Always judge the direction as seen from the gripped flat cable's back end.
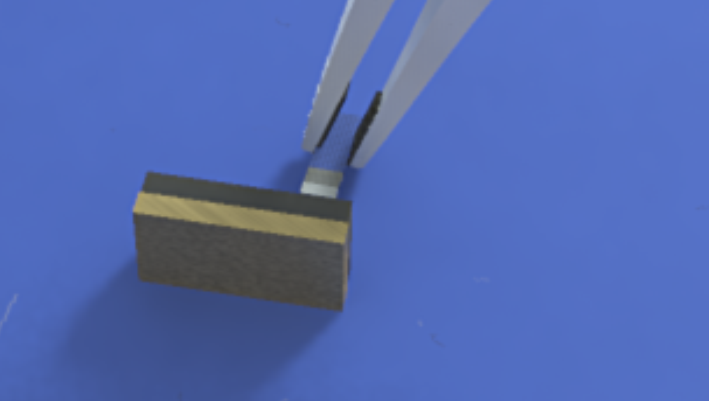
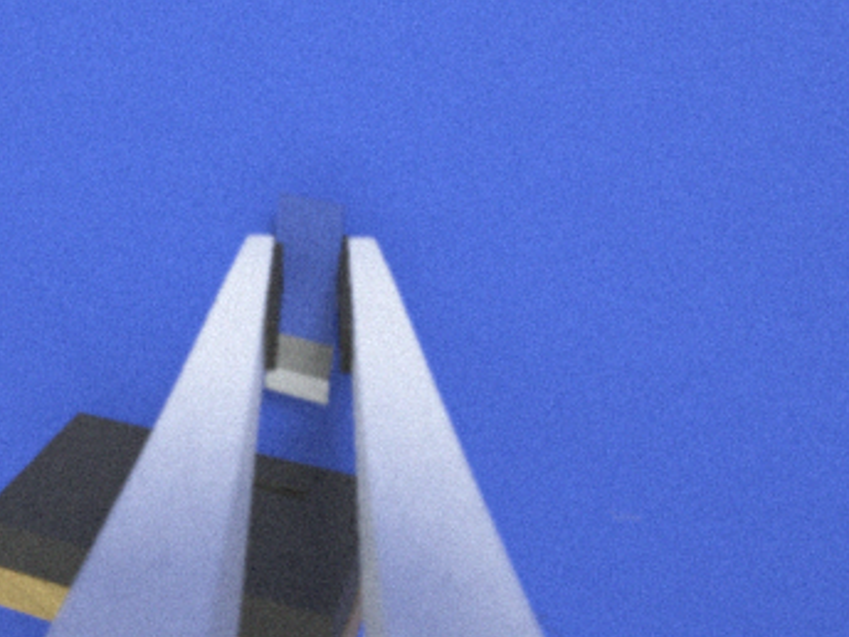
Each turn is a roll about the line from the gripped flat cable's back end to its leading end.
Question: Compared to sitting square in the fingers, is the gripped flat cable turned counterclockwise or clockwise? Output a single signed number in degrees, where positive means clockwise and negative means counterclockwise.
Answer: 19

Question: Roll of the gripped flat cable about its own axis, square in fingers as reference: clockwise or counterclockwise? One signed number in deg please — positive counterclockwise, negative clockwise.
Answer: -19

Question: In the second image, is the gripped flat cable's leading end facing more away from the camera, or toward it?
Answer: Away
